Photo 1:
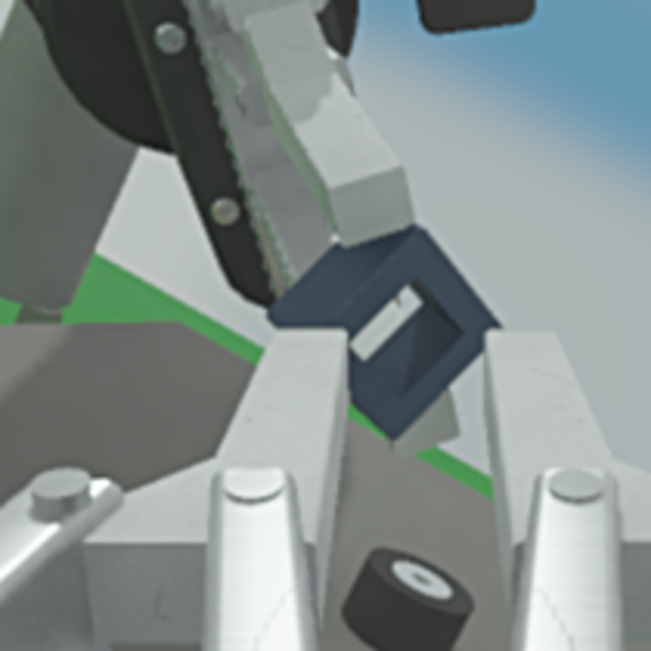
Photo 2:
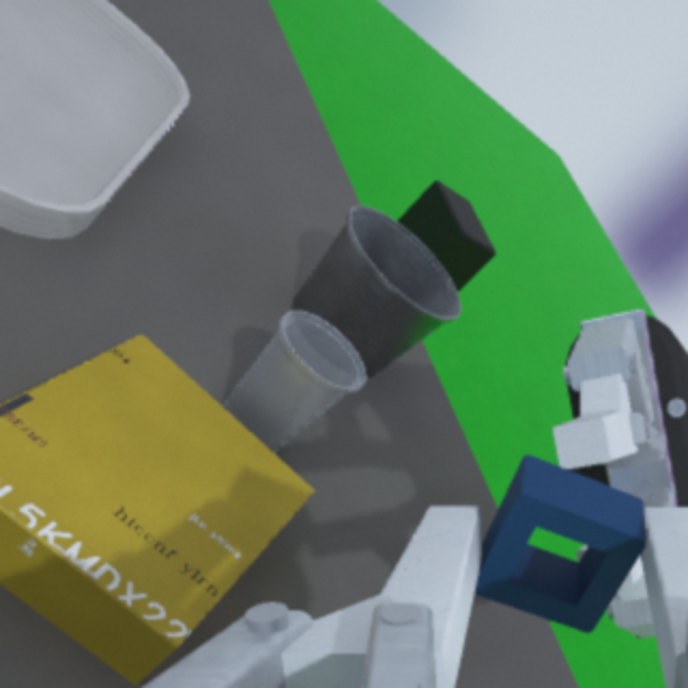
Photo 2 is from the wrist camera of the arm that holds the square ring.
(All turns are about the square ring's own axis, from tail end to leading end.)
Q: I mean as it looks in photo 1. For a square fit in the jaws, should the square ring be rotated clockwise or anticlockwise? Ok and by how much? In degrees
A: clockwise, 23.1 degrees
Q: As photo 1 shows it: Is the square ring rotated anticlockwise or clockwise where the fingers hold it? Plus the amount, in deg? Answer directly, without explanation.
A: anticlockwise, 23.1 degrees
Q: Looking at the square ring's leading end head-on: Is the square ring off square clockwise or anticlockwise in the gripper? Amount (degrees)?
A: anticlockwise, 23.1 degrees
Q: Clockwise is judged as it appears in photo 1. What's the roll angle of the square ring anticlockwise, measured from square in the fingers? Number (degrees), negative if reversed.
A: 23.1
